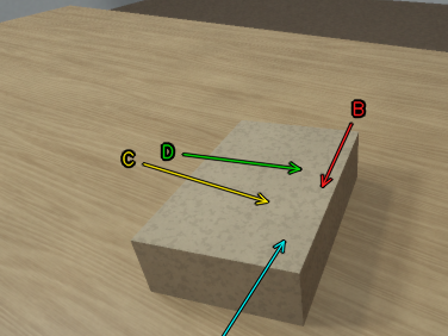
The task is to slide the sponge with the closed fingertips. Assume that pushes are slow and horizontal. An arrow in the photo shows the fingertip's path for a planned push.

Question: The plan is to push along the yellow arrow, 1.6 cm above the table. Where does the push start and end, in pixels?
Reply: From (143, 164) to (267, 201)

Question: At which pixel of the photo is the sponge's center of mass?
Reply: (266, 202)

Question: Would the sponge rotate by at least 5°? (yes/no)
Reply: no
